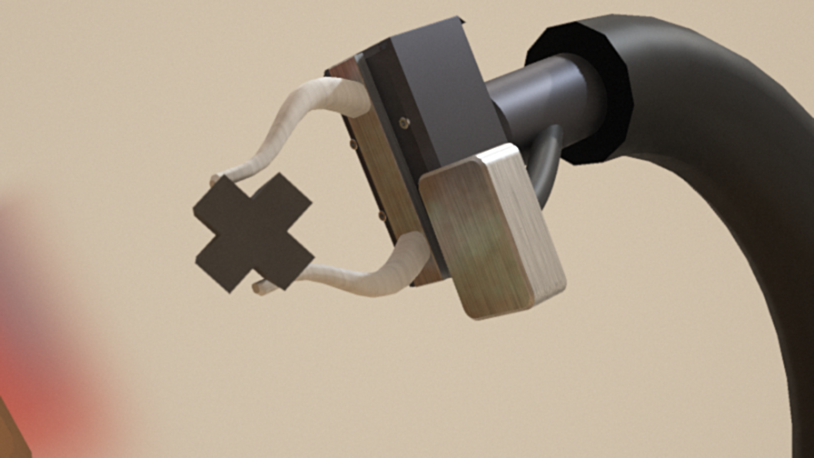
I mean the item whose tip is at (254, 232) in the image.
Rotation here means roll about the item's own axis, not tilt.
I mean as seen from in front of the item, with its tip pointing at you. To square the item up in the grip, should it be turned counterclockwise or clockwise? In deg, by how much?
Clockwise, 25°
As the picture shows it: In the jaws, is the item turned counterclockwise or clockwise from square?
Counterclockwise
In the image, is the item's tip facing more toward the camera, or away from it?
Toward
